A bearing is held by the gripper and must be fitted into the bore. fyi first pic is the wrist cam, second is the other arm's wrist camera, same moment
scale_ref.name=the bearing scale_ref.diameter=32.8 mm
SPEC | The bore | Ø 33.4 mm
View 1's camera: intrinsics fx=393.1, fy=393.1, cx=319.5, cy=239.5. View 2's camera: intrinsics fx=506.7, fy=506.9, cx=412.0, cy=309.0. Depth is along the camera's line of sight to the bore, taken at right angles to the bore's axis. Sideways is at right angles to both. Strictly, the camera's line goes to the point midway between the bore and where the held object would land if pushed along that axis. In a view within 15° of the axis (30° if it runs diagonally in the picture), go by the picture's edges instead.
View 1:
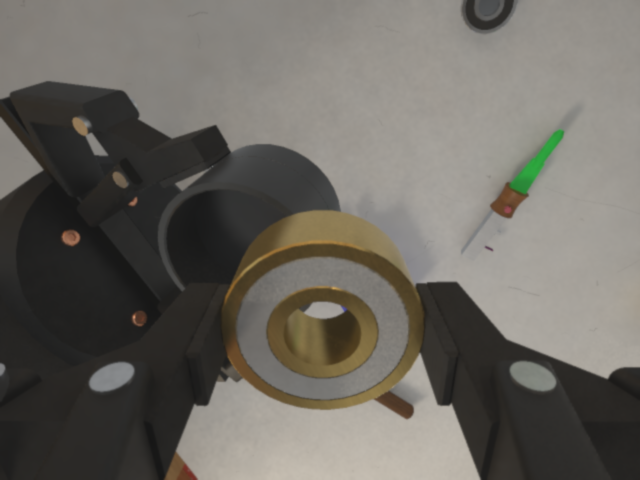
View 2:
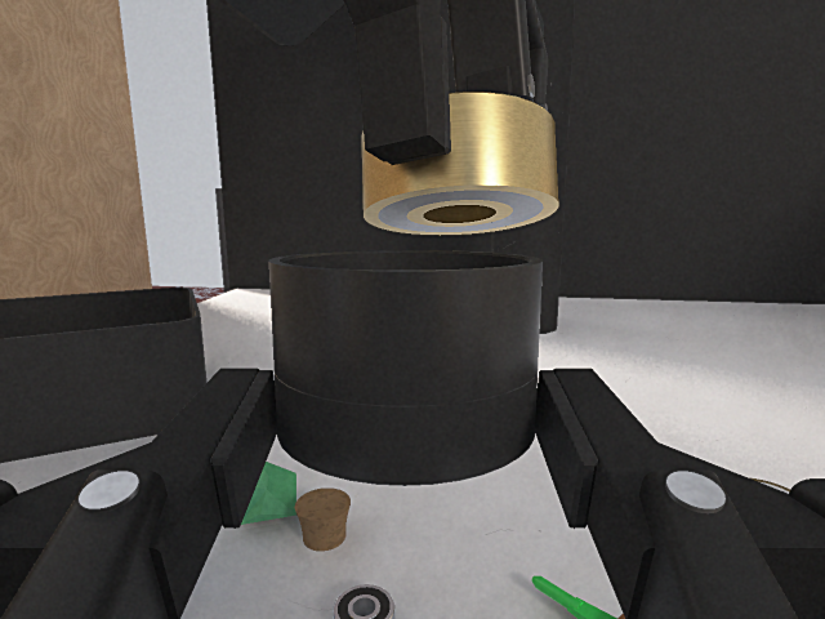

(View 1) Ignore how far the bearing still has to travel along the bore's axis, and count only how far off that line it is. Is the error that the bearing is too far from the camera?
No
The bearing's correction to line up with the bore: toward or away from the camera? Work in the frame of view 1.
Away
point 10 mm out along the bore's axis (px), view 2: (406, 183)
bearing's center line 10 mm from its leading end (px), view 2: (457, 157)
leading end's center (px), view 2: (459, 214)
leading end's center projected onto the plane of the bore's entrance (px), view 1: (329, 272)
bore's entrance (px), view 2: (406, 257)
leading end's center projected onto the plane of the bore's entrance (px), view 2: (458, 250)
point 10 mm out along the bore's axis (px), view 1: (217, 291)
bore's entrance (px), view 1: (237, 262)
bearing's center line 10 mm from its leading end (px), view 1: (322, 322)
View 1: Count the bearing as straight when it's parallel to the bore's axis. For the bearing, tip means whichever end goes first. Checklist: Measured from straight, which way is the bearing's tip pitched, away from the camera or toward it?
The tip is pitched 12° away from the camera.
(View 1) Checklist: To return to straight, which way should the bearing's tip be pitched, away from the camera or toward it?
The tip should be pitched 12° toward the camera.
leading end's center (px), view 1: (322, 291)
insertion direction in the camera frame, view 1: [0.21, -0.51, 0.83]
